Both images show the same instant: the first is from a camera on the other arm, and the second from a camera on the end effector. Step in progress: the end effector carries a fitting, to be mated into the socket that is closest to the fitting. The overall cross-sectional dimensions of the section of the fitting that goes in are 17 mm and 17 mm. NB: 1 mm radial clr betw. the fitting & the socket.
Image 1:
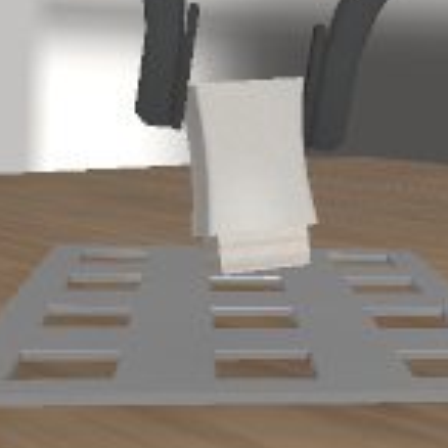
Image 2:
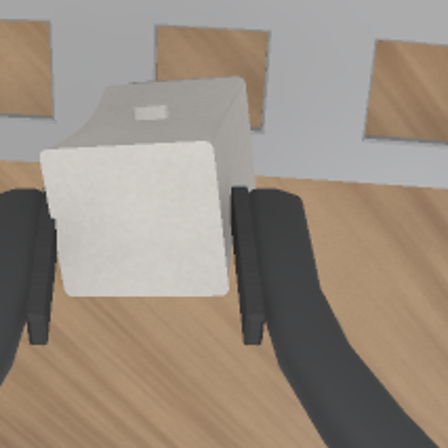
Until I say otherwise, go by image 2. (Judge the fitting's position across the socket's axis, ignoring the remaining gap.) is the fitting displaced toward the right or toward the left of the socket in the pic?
toward the left
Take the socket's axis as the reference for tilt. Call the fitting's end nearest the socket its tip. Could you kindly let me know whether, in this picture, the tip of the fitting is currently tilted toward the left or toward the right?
The tip is tilted toward the right.
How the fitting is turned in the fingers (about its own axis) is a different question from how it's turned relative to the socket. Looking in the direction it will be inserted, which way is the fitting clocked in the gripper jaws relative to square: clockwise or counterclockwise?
Counterclockwise
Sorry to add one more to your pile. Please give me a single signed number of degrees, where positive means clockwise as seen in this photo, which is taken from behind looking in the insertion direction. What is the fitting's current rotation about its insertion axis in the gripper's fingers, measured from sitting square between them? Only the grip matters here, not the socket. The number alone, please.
-8
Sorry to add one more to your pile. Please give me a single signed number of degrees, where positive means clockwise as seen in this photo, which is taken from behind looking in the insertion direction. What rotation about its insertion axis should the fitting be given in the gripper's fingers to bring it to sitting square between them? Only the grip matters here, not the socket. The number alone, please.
8
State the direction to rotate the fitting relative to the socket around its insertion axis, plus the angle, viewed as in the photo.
clockwise, 10°
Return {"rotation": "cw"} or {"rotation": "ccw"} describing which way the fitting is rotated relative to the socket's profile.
{"rotation": "ccw"}
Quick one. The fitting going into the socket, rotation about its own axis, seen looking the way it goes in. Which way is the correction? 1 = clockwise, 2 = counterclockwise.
1
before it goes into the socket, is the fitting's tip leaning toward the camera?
no
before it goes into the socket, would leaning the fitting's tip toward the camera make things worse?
no
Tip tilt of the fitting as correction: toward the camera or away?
As correction, the tip should be tilted 7° toward the camera.
